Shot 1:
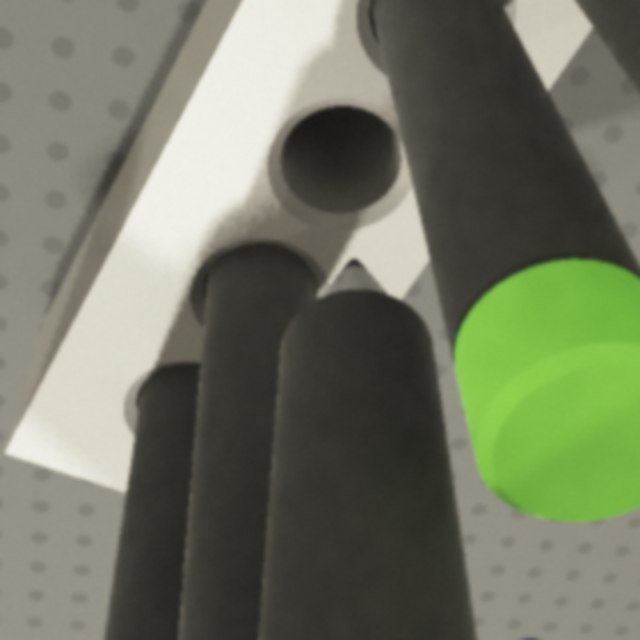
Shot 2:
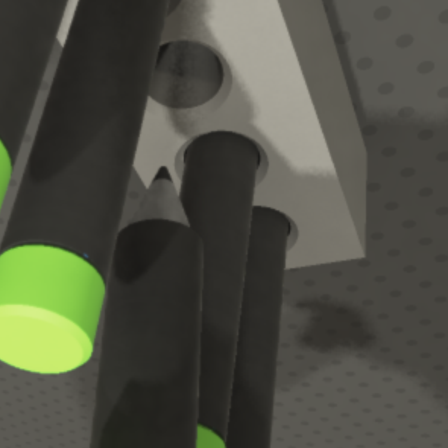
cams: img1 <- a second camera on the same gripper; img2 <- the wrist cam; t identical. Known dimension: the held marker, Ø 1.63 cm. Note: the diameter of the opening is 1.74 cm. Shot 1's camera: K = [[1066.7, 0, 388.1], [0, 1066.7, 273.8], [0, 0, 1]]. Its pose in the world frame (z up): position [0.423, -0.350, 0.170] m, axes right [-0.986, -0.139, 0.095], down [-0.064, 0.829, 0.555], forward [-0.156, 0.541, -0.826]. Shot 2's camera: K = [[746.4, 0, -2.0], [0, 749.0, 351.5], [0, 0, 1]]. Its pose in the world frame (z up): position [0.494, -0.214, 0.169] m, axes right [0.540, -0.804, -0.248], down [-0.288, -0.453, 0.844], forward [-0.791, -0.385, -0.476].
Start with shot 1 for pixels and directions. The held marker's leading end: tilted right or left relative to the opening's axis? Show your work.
Leading end at (354, 263)
50 mm back along its center line: (364, 564)
If it were straight, that would be at (394, 592)
The difference has a component of 25.8 px left
At about 12.17 px/mm, that's 25.8 / 12.17 = 2.1 mm
Its rear end leans asin(2.1 / 50) = 2° that way, so its leading end points right
So: right
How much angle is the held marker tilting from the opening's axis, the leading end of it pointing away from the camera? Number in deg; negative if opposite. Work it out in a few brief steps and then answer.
If it were straight, the held marker would be seen about 33° from end-on
It's seen about 29° from end-on
Its rear end leans 33 - 29 = 4° toward the camera, so its leading end points away from the camera
So: 4
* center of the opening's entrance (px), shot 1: (342, 167)
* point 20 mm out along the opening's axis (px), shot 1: (351, 242)
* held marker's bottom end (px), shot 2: (163, 169)
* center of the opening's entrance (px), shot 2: (180, 82)
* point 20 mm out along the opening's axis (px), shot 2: (166, 150)
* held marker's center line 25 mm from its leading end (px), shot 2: (155, 272)
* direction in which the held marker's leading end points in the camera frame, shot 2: [0.16, -0.85, 0.50]
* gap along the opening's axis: 25.1 mm
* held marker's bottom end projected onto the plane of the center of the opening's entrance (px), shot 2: (180, 82)
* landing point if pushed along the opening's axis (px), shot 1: (341, 166)
